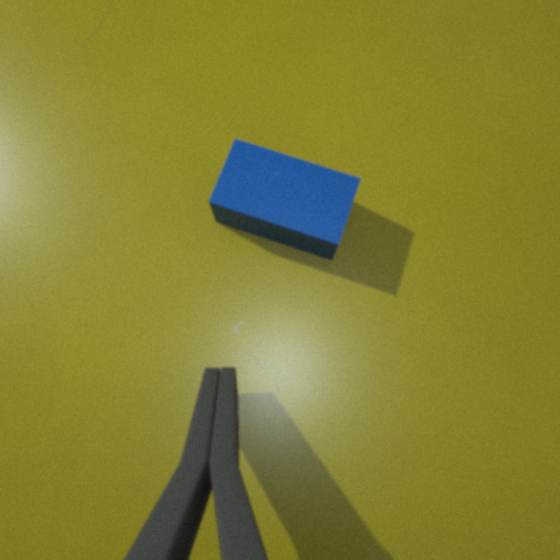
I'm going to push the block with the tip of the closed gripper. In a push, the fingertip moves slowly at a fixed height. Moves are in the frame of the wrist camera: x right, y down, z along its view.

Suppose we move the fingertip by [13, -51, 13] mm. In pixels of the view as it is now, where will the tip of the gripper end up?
[270, 205]

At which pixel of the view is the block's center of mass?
[284, 201]

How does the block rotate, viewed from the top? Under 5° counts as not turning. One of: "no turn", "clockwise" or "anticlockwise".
clockwise
